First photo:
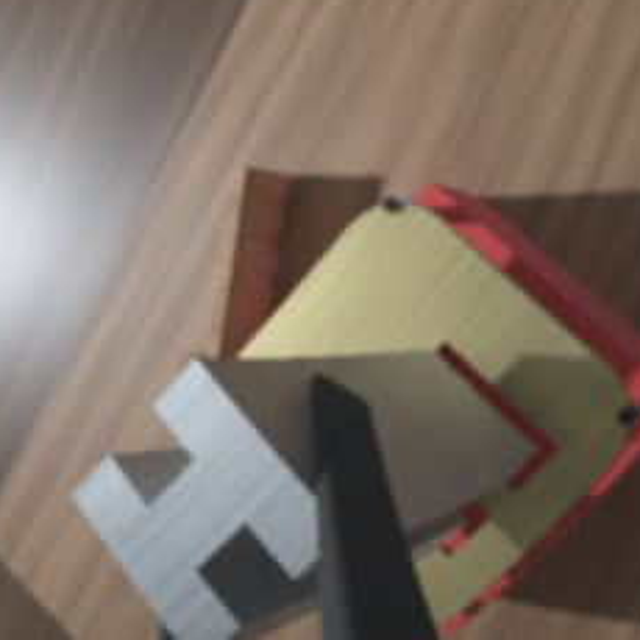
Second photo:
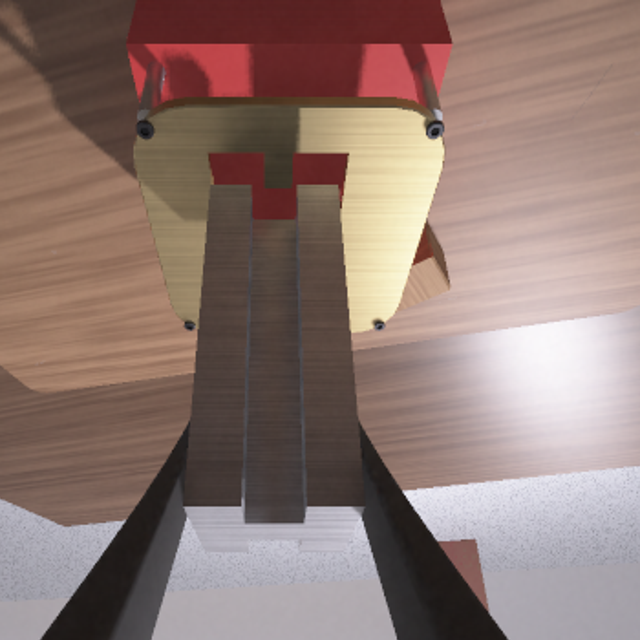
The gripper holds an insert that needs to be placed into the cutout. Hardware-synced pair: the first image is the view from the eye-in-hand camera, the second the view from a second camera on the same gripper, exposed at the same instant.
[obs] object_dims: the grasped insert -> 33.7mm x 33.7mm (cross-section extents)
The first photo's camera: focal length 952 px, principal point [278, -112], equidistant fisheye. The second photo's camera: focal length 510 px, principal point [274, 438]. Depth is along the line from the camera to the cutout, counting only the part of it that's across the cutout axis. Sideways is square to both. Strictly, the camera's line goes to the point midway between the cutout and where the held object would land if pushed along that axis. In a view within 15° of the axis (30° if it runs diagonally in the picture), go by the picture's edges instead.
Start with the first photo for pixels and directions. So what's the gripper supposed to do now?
It's lined up and straight, so push it straight in.
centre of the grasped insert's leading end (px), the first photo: [434, 451]
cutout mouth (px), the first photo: [447, 450]
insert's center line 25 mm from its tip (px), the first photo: [386, 466]
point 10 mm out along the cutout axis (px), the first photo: [431, 456]
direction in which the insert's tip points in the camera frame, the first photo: [0.52, 0.39, 0.76]
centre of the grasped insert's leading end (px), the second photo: [274, 236]
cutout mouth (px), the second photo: [278, 212]
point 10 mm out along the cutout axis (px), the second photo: [278, 235]
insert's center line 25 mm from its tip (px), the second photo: [274, 302]
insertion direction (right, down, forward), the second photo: [0.00, -0.89, 0.45]
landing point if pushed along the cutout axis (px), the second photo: [274, 212]
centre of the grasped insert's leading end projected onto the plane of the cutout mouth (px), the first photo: [450, 446]
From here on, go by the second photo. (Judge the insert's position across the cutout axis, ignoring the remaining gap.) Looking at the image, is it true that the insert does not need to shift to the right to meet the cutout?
No
